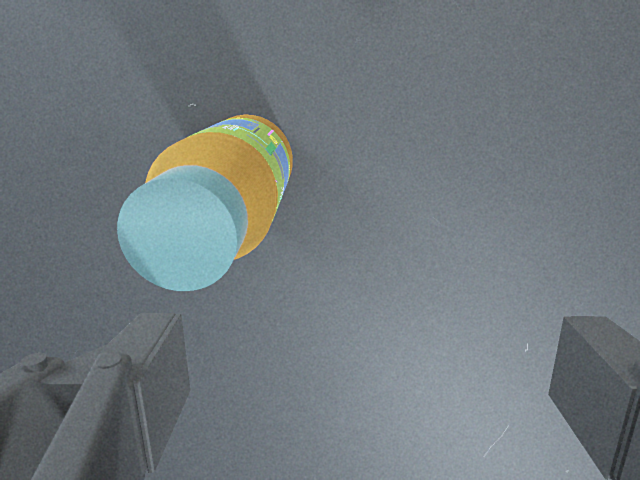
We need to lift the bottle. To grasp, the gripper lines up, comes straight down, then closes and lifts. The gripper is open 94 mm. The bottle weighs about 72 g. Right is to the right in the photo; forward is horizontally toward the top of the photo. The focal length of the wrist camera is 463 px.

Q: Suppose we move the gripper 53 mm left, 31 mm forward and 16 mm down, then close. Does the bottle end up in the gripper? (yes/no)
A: yes

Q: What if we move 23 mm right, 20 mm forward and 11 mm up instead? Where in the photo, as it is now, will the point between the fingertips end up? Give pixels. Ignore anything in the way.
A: [480, 308]

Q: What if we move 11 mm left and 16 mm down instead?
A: [327, 321]

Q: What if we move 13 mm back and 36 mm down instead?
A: [359, 325]

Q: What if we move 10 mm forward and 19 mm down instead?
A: [365, 287]

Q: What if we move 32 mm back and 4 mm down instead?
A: [363, 441]

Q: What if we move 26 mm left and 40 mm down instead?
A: [284, 285]
